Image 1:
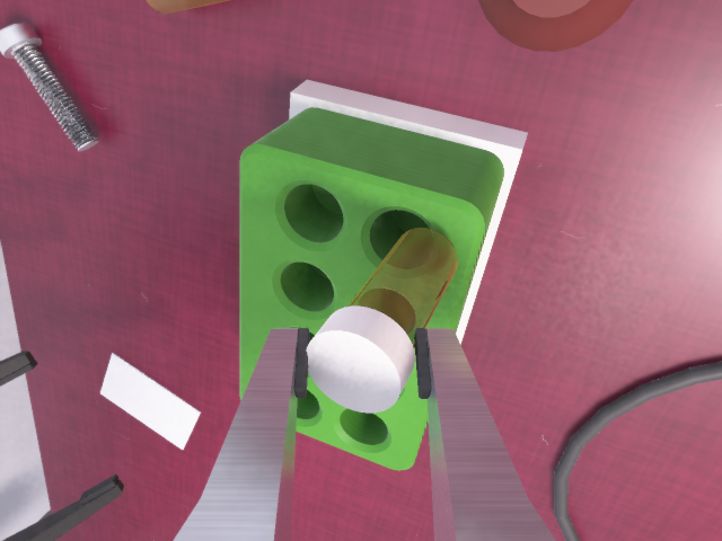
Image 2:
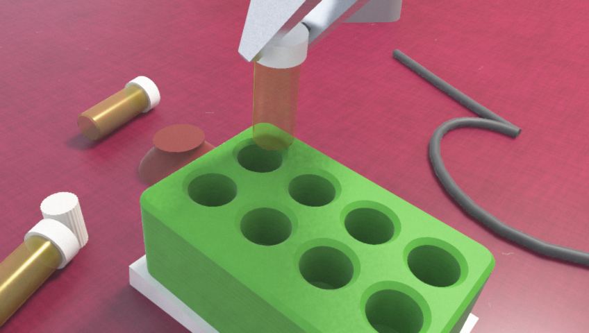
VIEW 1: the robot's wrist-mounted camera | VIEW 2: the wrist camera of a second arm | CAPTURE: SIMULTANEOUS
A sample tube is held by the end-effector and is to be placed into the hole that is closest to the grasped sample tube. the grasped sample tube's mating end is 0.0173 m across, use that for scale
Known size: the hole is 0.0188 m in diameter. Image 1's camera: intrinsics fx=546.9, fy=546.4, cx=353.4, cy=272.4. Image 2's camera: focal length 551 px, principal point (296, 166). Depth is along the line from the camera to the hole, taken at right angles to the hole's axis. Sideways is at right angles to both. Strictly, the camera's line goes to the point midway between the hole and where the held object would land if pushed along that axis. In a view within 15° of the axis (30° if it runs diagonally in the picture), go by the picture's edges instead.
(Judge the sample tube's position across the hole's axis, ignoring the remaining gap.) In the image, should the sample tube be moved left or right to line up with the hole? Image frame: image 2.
Left
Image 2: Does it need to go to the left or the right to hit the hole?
left
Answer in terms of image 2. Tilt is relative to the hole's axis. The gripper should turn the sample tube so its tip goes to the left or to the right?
So the tip goes to the left.
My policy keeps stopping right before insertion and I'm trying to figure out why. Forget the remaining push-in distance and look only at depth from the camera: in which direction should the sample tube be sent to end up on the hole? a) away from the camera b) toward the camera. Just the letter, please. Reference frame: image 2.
b
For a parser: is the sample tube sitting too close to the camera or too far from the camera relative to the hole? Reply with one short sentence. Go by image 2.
It is too far from the camera.
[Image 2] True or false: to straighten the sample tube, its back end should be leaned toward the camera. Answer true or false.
false
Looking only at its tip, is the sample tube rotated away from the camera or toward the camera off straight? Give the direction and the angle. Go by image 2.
Away from the camera, 3°
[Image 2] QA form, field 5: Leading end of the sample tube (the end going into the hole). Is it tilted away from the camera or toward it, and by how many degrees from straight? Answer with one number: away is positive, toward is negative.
3°
